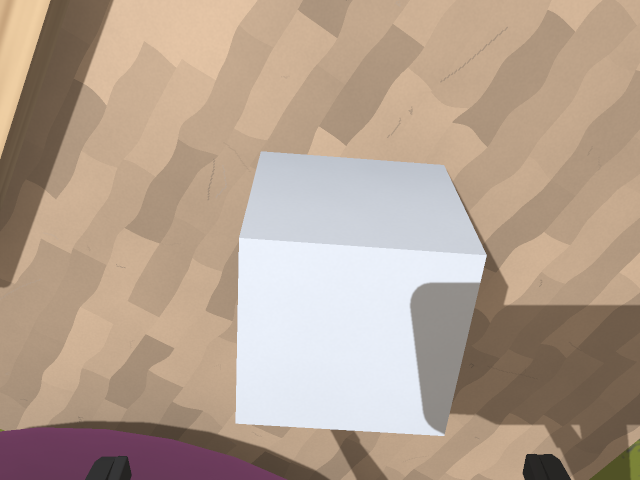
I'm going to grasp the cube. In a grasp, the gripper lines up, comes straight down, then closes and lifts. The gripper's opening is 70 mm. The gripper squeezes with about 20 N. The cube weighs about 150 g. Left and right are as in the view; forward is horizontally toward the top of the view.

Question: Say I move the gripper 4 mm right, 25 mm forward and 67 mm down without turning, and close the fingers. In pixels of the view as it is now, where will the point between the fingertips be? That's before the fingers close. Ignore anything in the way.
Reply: (342, 184)

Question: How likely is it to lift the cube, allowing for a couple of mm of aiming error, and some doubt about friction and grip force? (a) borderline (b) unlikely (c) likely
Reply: a
